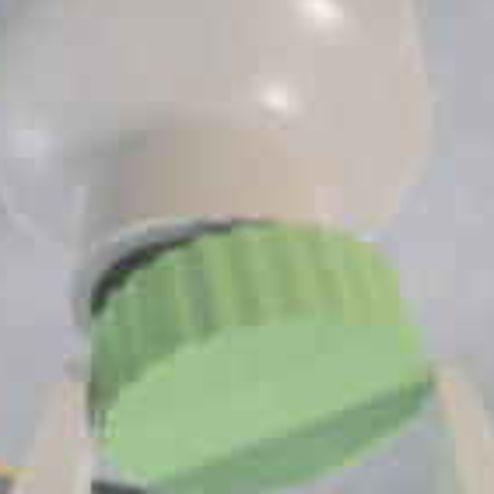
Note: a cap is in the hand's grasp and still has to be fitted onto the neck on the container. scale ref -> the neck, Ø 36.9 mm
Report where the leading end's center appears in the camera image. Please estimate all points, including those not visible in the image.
(246, 334)

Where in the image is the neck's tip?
(199, 312)

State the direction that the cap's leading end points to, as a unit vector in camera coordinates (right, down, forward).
[-0.15, -0.83, 0.54]

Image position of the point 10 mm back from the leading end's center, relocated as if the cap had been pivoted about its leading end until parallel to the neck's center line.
(248, 396)

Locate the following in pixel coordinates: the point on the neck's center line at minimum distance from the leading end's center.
(199, 333)

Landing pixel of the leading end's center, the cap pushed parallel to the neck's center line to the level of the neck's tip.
(246, 312)

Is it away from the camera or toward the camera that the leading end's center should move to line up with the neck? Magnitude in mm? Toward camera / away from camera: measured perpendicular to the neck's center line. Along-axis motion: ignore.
toward, 0.3 mm

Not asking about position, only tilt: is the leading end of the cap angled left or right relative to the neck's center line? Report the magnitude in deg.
left, 9.5°

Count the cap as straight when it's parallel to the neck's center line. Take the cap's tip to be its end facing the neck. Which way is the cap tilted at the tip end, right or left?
Left
